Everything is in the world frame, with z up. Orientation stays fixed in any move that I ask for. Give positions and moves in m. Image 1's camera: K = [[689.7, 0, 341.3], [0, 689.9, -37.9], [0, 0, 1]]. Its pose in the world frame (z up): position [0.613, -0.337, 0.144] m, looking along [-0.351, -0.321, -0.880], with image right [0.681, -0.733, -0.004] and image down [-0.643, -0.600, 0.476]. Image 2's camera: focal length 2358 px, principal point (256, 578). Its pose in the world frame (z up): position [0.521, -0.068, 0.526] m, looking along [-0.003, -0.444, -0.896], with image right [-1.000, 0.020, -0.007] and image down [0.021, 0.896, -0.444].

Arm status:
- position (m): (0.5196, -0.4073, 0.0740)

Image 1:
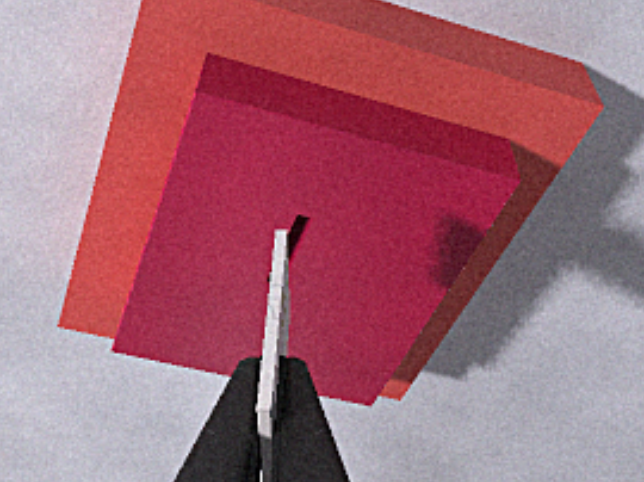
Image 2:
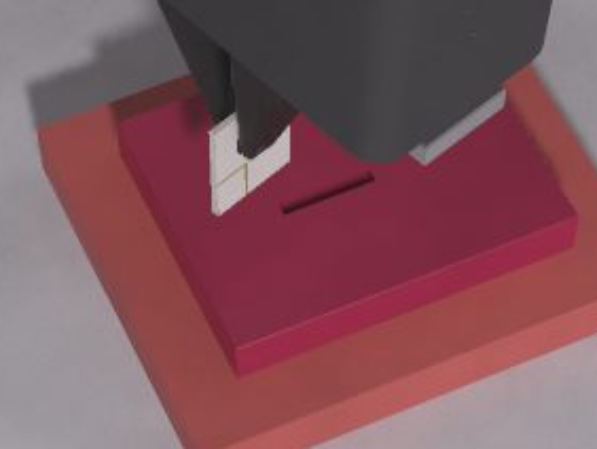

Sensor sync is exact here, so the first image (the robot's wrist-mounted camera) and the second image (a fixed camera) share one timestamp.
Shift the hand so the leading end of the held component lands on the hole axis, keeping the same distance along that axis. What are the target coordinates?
(0.5002, -0.4231, 0.0740)
